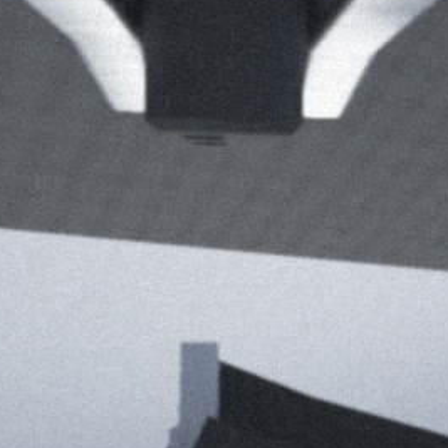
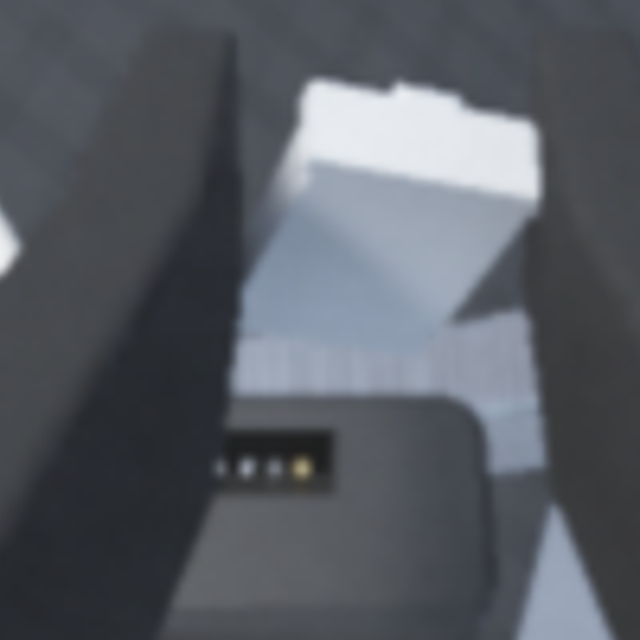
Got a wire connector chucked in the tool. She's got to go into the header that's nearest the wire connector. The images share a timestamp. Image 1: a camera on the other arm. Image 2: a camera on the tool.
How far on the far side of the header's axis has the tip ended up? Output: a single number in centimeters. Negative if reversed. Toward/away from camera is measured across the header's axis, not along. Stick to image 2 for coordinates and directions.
0.02

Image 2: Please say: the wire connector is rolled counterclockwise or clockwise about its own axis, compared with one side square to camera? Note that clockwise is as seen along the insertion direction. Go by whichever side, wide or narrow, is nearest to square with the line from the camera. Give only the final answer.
counterclockwise

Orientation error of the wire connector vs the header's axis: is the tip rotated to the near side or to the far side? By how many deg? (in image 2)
1° to the near side

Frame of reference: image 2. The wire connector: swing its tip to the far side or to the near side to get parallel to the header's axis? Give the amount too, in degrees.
1° to the far side

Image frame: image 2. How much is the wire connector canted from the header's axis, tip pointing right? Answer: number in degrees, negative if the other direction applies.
-15
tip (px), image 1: (200, 345)
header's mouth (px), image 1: (204, 138)
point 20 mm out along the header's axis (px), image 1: (203, 278)
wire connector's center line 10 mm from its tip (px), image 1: (198, 417)
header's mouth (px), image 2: (247, 462)
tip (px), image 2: (321, 312)
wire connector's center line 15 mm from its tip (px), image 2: (383, 217)
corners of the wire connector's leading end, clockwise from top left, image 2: (226, 266), (414, 297), (416, 360), (221, 329)
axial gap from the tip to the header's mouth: 2.88 cm
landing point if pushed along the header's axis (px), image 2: (308, 461)
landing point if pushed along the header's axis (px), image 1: (202, 136)
